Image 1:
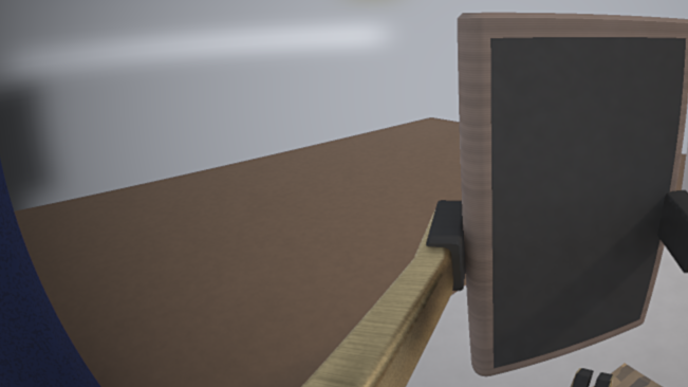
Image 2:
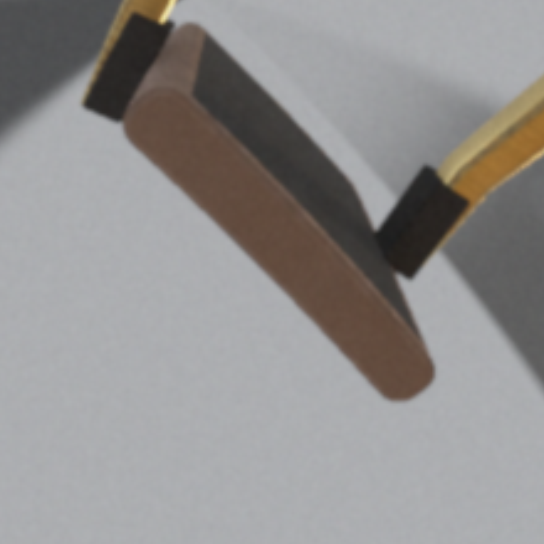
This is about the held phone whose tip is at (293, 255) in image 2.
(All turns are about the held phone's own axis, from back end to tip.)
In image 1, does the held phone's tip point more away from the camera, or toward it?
away
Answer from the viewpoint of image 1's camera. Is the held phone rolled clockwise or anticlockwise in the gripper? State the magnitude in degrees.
anticlockwise, 18 deg
